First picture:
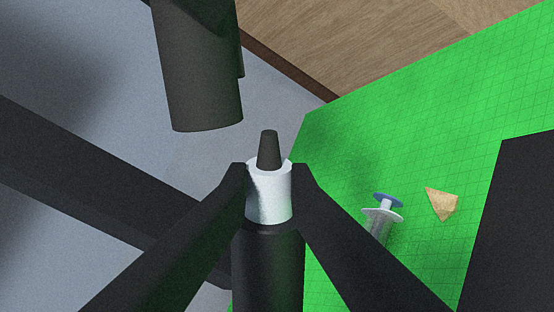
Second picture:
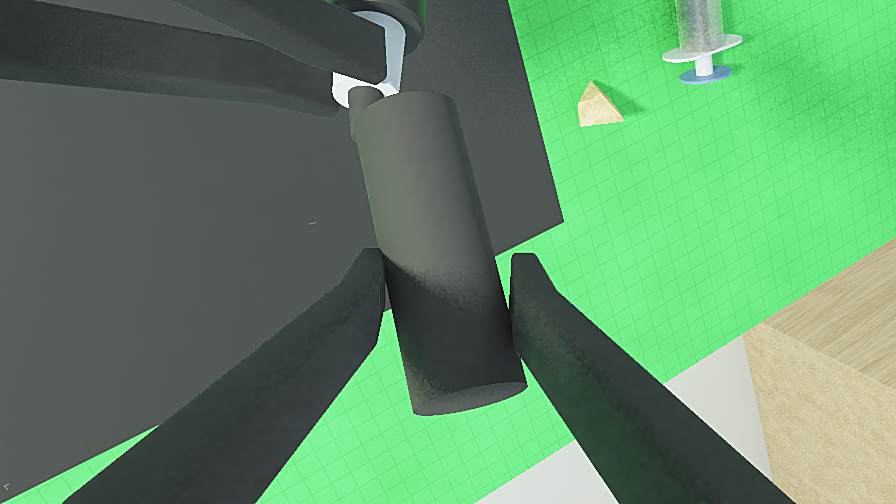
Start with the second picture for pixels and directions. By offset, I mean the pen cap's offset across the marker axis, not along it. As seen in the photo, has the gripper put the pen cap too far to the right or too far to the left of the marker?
It has put it too far to the right.
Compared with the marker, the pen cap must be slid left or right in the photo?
Left
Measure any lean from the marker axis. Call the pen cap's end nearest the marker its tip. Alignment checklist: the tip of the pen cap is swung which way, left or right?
left
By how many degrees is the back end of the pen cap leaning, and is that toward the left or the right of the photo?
14°, toward the right.
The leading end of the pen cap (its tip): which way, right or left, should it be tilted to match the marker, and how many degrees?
Right, 14°
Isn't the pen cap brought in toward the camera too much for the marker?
Yes
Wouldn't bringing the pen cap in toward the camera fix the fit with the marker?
No
